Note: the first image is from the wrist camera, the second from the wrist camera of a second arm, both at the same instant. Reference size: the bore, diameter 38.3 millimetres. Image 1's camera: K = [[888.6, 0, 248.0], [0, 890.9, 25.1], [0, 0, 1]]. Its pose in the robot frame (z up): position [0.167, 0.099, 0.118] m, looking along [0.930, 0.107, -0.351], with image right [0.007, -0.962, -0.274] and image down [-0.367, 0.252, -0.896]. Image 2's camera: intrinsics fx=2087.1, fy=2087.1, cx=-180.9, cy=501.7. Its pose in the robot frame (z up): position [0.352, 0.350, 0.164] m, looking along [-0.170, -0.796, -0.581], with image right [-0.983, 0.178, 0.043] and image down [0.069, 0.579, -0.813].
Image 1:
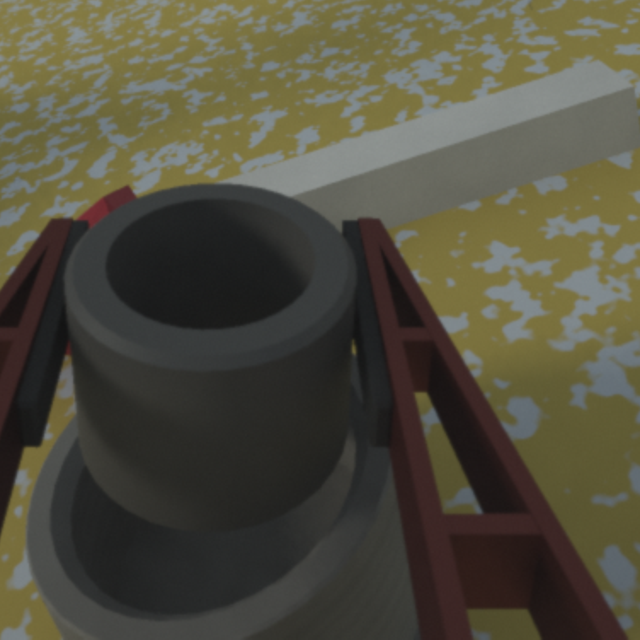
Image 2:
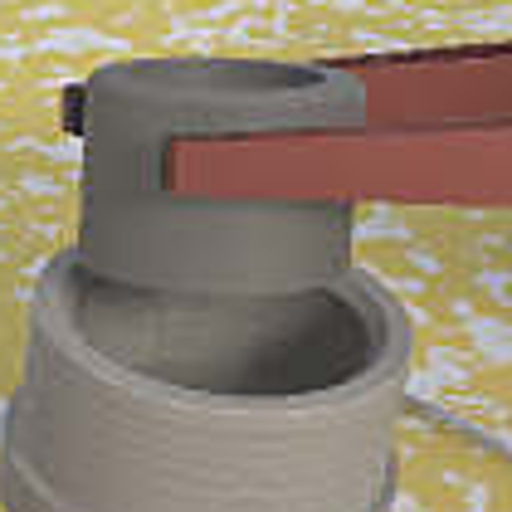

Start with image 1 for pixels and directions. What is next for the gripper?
Swing the grasped spacer's upper end 15° left and 6° away from the camera, pivoting on its leading end. Move the grasped spacer 3 mm left. Then slide it straight in.
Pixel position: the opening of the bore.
[207, 456]
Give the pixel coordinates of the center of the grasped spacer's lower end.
[214, 411]
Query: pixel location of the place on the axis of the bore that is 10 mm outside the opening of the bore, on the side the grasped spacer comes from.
[184, 398]
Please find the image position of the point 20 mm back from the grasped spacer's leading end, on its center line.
[211, 283]
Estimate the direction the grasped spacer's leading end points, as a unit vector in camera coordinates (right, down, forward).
[0.00, 0.93, 0.38]
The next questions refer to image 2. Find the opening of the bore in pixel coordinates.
[222, 309]
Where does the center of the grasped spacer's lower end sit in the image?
[211, 261]
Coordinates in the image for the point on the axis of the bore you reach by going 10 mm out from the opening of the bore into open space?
[235, 240]
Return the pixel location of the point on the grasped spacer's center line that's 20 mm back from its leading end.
[222, 105]
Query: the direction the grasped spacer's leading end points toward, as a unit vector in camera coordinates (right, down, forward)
[0.00, 0.94, 0.34]
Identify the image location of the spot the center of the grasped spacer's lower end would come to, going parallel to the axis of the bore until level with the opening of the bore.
[205, 299]
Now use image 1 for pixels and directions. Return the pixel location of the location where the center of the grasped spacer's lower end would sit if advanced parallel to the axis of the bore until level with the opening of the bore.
[226, 443]
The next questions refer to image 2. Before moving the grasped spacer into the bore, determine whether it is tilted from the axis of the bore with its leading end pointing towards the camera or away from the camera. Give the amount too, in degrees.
towards, 15°
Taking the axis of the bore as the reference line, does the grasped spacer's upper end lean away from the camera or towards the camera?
away
